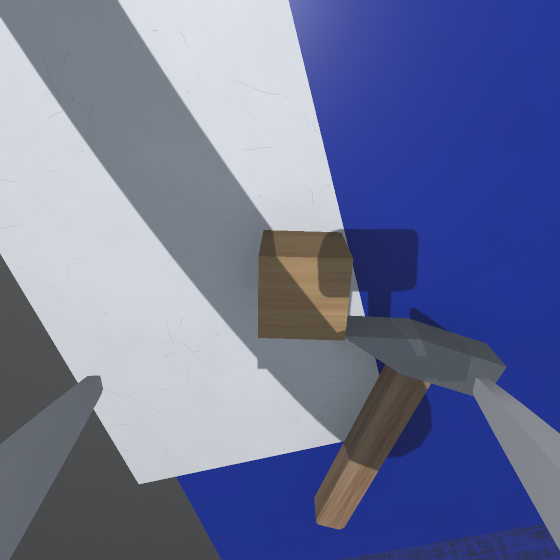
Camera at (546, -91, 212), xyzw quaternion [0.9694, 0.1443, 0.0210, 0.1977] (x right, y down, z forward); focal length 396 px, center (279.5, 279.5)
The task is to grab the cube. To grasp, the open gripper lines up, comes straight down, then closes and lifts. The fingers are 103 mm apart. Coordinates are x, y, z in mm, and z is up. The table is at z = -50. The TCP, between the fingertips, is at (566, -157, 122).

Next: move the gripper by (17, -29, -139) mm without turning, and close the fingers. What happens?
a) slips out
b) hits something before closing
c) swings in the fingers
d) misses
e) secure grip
e
